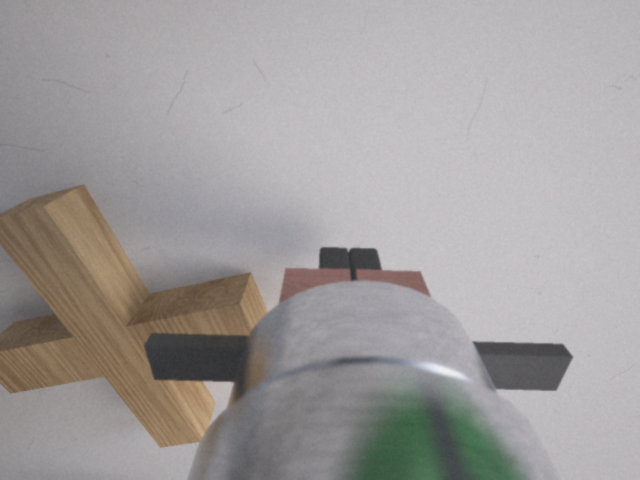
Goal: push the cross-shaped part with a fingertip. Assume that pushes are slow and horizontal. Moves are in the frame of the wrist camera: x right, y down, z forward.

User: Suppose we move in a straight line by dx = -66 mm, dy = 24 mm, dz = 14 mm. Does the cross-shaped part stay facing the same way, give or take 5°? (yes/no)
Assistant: yes

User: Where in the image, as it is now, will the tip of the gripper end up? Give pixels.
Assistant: [200, 320]

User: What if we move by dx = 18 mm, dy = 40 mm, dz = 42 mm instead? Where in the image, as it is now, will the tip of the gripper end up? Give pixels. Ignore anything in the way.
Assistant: [374, 338]

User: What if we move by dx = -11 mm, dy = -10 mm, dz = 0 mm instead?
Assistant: [319, 247]

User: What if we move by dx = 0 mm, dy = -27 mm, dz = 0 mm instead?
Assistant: [348, 206]

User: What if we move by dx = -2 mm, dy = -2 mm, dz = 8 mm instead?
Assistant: [341, 265]

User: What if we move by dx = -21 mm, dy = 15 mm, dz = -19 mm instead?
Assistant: [292, 317]

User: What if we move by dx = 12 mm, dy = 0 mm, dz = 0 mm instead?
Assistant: [375, 271]

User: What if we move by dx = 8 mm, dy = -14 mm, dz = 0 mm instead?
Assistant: [367, 237]
